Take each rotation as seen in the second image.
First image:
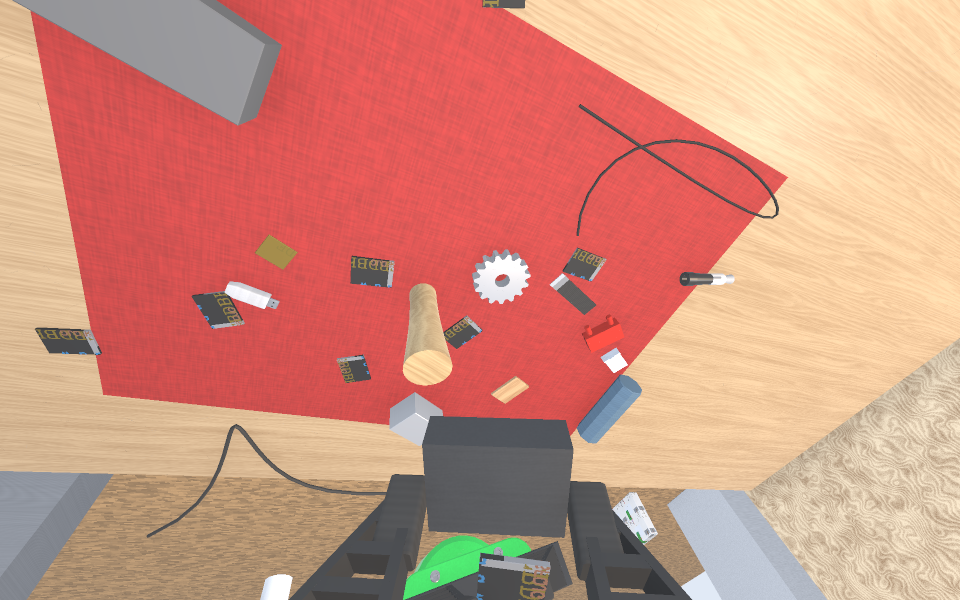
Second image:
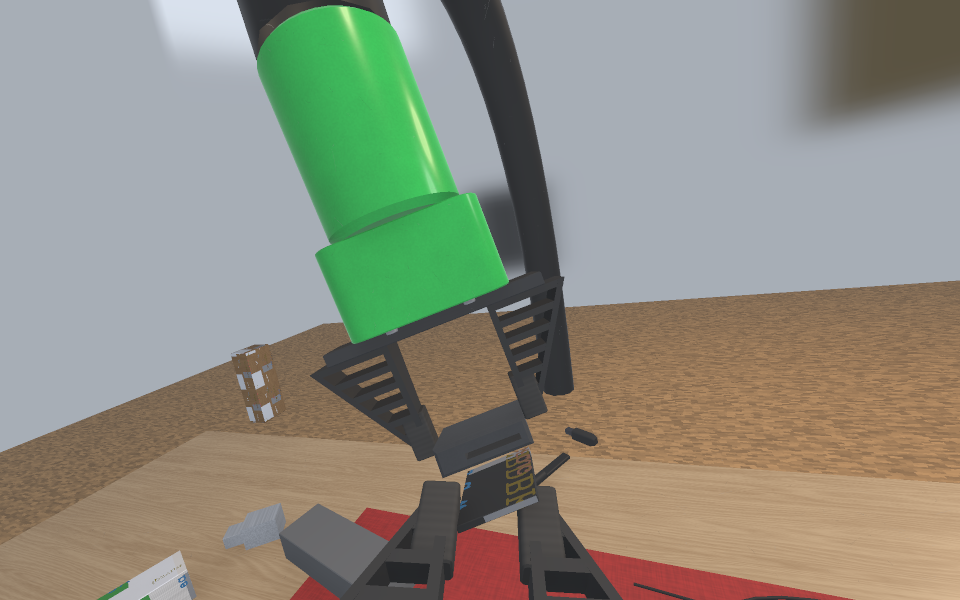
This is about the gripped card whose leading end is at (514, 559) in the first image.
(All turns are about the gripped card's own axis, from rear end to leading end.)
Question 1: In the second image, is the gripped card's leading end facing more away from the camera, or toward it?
away
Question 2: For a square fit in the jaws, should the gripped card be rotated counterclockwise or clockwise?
clockwise
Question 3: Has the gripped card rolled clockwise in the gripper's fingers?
no
